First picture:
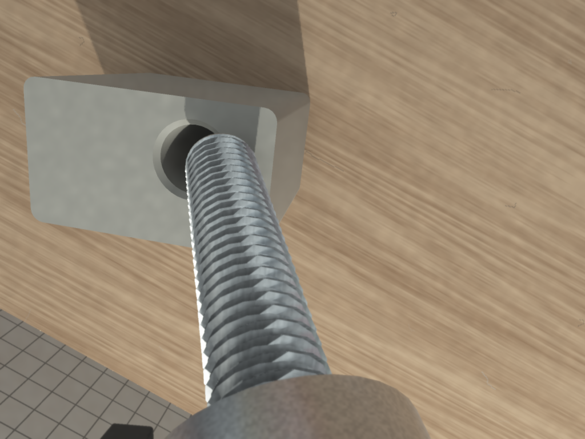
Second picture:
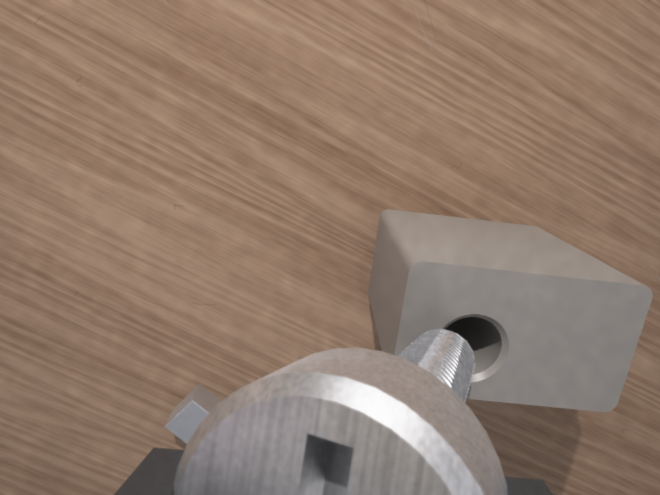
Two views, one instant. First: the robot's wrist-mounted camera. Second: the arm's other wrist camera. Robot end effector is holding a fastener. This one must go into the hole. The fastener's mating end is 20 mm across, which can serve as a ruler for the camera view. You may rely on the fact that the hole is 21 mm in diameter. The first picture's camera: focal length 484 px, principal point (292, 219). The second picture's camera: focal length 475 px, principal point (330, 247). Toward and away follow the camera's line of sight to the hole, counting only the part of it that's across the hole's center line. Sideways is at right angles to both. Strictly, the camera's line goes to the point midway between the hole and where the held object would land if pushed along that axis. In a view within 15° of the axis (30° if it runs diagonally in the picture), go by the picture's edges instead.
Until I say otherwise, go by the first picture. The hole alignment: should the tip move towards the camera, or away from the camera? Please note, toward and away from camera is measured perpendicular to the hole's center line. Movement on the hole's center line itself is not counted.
Away

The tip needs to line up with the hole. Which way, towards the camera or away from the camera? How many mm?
9.5 mm away

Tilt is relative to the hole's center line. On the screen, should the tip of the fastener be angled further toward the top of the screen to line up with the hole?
No

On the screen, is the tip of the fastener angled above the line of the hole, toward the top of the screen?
Yes

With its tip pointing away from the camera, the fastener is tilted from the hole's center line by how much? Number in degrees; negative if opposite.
11

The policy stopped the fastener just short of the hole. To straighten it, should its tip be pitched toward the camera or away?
Its tip should be pitched toward the camera.
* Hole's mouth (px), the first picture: (191, 161)
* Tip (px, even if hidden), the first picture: (220, 164)
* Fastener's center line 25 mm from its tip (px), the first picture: (231, 212)
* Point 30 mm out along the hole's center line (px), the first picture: (147, 184)
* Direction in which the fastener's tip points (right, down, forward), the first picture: [-0.22, -0.55, 0.80]
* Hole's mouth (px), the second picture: (471, 349)
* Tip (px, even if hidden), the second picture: (442, 360)
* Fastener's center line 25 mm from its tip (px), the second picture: (430, 379)
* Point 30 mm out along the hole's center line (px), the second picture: (505, 404)
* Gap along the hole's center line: 5.9 mm
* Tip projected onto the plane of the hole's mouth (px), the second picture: (437, 350)
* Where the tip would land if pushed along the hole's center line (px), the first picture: (226, 160)
